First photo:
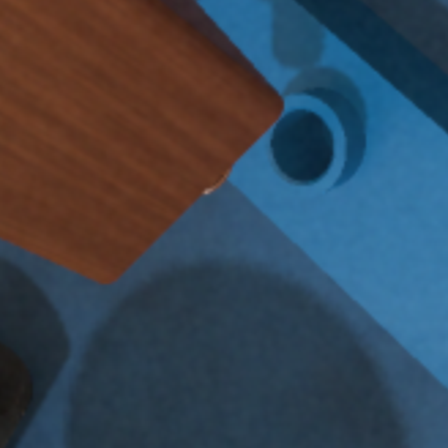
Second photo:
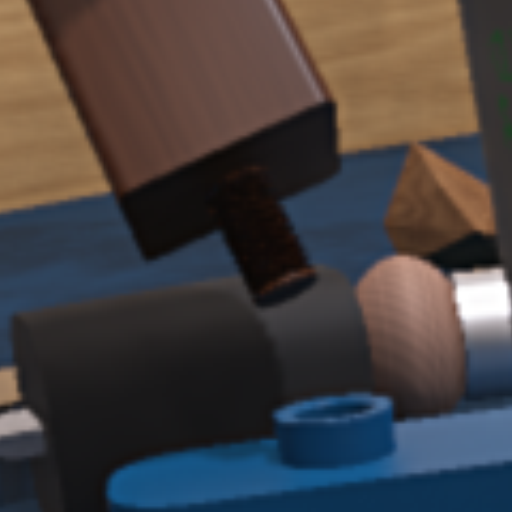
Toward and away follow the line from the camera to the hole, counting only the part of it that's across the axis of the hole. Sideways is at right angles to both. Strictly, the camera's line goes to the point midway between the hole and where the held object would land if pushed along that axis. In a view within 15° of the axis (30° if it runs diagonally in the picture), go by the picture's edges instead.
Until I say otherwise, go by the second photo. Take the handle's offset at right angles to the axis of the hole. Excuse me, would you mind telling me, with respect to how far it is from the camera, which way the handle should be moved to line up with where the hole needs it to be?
Farther from the camera

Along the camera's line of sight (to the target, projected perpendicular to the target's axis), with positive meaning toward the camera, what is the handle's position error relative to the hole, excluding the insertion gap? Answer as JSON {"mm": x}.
{"mm": 2.5}

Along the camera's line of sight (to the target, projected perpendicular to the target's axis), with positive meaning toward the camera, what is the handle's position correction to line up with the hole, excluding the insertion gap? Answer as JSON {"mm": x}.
{"mm": -2.5}

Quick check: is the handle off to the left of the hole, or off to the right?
It's off to the left.

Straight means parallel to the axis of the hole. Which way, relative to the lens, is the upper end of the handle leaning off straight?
Away from the lens

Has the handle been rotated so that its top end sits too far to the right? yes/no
no

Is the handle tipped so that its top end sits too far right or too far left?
left
